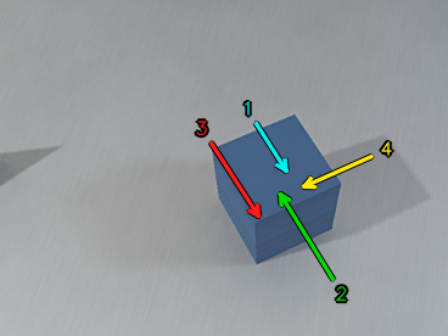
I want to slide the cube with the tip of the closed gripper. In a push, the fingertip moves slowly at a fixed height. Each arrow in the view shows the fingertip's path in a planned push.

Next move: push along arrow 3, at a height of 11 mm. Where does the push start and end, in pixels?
From (211, 143) to (258, 216)

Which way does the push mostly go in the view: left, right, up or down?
down

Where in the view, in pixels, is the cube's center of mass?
(275, 191)

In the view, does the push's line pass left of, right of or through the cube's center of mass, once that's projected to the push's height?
Left of it

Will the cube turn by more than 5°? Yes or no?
Yes
